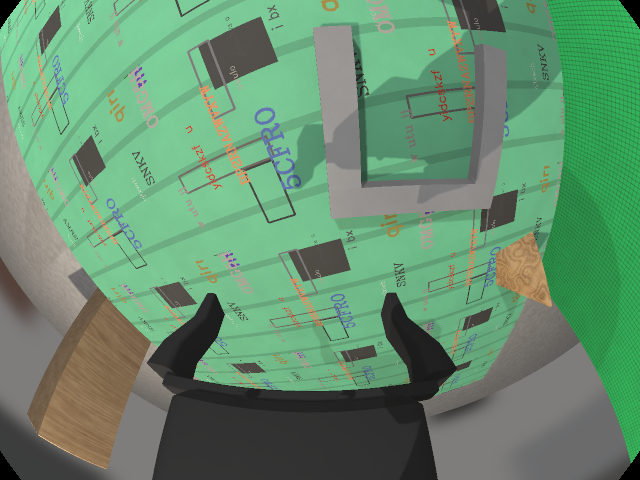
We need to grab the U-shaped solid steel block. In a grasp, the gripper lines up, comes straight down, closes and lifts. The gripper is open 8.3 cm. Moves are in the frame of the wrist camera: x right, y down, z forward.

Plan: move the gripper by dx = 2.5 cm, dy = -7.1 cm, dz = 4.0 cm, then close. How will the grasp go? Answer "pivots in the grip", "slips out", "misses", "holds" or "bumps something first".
bumps something first

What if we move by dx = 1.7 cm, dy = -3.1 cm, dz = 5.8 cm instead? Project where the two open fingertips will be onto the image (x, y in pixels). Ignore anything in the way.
(272, 244) and (385, 242)

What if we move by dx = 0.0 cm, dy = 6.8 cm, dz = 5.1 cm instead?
(254, 369) and (360, 370)

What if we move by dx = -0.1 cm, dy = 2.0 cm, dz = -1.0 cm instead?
(215, 348) and (384, 350)
